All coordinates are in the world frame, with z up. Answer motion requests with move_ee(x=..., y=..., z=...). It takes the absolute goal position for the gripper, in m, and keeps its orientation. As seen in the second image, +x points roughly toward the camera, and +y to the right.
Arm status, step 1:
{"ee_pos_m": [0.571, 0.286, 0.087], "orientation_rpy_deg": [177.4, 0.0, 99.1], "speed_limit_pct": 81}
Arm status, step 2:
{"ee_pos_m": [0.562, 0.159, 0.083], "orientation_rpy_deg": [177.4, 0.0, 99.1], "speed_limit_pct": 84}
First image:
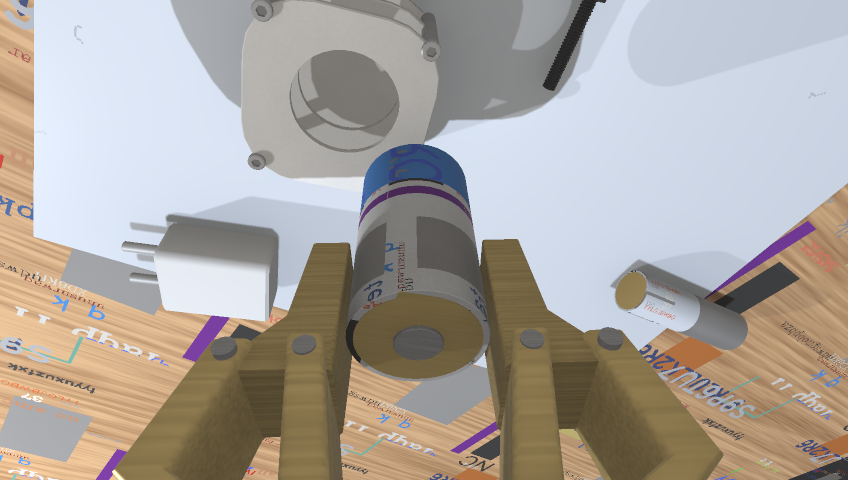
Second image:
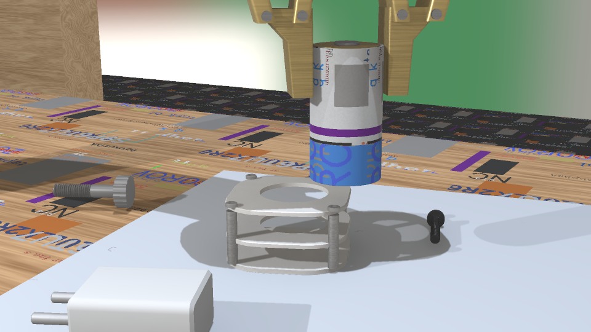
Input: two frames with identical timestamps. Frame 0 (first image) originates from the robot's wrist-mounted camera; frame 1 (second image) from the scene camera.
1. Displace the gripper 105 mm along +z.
move_ee(x=0.562, y=0.159, z=0.188)
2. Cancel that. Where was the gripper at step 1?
[0.571, 0.286, 0.087]
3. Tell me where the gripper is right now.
[0.562, 0.159, 0.083]
